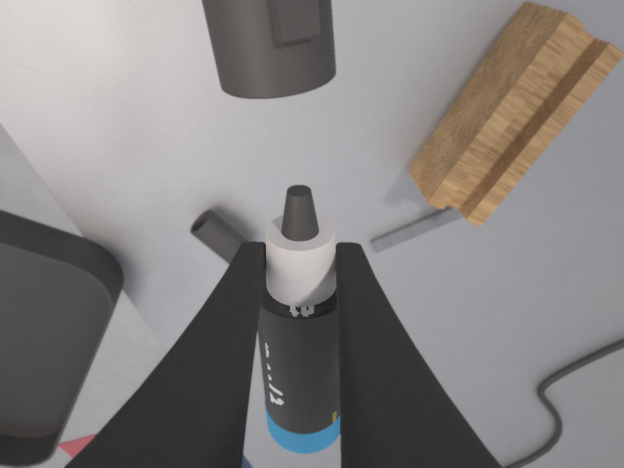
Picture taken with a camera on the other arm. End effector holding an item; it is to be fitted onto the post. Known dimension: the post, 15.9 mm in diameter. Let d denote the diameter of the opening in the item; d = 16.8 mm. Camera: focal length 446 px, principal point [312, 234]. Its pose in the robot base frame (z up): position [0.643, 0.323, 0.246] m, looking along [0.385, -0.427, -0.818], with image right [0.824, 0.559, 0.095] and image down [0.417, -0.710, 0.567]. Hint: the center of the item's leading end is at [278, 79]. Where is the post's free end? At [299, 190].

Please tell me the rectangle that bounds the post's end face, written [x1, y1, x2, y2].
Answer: [286, 184, 311, 196]

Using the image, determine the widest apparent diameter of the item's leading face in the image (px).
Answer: 116

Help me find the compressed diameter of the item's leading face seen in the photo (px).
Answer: 34

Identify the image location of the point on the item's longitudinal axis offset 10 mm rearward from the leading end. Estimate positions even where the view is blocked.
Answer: [269, 14]

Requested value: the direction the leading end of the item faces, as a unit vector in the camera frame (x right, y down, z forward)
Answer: [0.10, 0.81, 0.58]

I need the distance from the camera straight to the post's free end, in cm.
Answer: 8.8 cm

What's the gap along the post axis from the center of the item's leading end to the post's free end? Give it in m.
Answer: 0.0214 m

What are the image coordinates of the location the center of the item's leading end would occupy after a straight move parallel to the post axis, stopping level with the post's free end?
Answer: [284, 190]

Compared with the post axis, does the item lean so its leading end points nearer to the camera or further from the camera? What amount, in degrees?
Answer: 1 degree further

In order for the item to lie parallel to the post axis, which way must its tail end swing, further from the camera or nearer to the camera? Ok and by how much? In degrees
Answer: 1 degree further

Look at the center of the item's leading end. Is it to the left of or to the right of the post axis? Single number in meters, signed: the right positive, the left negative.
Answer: -0.0029

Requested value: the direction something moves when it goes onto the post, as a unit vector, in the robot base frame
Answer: [0.57, -0.82, 0.00]

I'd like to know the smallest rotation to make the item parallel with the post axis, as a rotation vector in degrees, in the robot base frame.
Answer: [0, 0, -5]

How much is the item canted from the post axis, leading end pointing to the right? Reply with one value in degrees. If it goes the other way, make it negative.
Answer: 5

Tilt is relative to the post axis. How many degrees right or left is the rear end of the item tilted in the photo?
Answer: 5° left.
